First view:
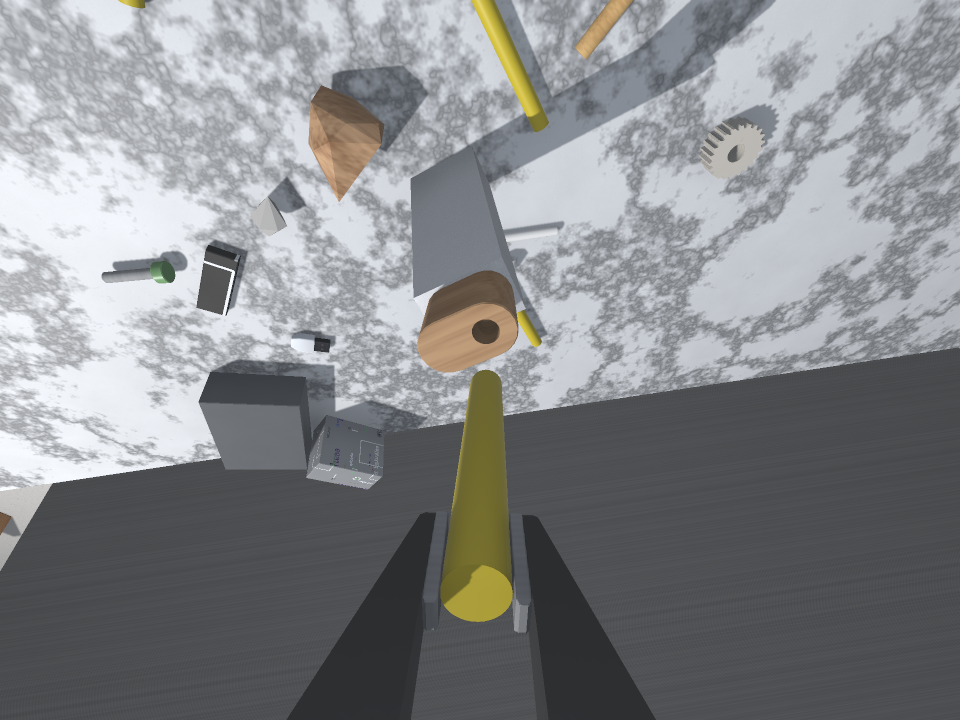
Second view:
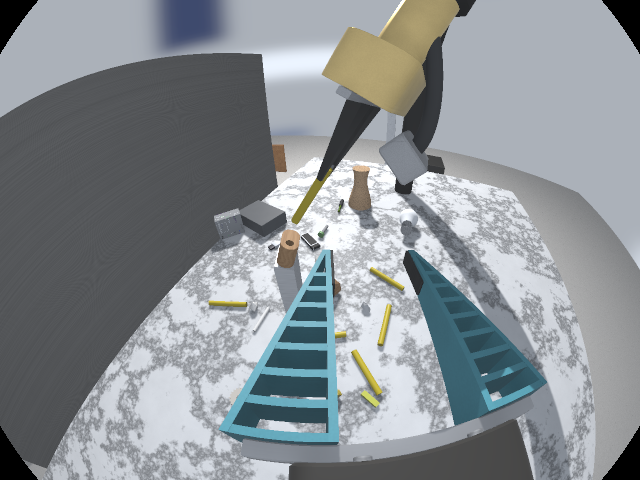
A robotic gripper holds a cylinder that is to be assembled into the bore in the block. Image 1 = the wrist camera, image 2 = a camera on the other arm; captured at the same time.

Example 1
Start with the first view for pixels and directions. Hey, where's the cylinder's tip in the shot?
[486, 384]

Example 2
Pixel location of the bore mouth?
[485, 331]

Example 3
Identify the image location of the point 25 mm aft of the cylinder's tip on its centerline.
[484, 420]

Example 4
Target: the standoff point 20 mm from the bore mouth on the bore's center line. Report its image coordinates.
[486, 360]

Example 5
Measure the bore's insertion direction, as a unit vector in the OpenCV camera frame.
[0.01, -0.53, 0.85]

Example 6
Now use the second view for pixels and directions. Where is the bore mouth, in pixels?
[289, 243]

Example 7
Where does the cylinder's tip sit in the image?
[294, 221]

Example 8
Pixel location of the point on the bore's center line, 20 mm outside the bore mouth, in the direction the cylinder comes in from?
[292, 230]

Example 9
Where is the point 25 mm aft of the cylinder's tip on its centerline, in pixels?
[304, 205]

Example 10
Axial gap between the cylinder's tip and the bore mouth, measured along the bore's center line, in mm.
33 mm

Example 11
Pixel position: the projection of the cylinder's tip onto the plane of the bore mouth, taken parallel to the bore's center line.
[289, 242]

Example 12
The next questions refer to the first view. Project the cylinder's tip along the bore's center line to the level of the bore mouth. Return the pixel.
[485, 332]

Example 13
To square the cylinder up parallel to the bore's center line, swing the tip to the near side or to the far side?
near side

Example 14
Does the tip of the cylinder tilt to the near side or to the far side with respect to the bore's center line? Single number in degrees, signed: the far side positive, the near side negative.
15

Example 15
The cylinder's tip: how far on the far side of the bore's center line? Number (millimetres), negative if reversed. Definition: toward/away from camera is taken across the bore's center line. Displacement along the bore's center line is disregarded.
0

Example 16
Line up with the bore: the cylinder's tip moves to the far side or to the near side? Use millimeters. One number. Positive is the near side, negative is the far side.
0

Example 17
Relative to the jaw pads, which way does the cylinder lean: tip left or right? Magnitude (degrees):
1° right

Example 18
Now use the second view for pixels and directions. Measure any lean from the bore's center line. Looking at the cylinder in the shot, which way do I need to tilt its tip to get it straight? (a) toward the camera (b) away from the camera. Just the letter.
a

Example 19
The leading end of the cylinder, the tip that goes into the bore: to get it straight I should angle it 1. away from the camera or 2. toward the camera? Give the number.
2
